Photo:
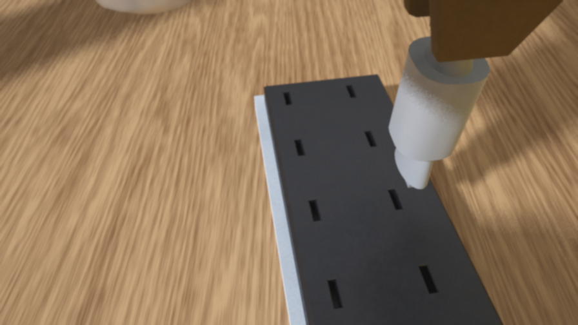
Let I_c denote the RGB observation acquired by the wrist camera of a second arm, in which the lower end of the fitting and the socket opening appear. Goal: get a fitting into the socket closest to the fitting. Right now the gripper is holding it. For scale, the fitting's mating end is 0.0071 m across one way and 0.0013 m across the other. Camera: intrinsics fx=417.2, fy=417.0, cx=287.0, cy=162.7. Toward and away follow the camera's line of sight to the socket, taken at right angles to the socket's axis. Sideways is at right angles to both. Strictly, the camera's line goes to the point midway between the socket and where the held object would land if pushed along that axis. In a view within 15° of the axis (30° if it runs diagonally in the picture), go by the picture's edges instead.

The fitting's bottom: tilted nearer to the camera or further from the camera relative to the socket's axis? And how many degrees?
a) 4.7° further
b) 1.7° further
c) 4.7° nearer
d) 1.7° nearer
b

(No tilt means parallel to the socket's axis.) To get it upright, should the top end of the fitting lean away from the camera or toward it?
away

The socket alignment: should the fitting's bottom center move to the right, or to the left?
left

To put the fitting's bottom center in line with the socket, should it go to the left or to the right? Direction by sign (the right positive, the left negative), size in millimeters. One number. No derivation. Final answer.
-1

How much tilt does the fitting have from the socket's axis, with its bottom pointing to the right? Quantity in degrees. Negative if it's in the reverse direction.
-1.1

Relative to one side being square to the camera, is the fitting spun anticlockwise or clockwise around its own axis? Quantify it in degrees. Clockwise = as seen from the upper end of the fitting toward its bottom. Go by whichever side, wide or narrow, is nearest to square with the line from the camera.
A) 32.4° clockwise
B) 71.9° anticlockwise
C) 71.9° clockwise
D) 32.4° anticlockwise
D
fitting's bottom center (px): x=406, y=178
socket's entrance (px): x=395, y=198
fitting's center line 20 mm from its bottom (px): x=422, y=132
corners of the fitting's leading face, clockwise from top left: x=400, y=169, x=404, y=169, x=412, y=187, x=408, y=188
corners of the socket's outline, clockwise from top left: x=388, y=189, x=394, y=188, x=403, y=208, x=396, y=209
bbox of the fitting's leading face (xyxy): [400, 169, 412, 188]
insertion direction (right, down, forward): [0.01, 0.67, 0.75]
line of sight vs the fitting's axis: 40.3°
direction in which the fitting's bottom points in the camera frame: [0.01, 0.64, 0.77]
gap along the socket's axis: 10 mm
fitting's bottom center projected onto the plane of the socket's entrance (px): x=400, y=198
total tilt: 2.0°
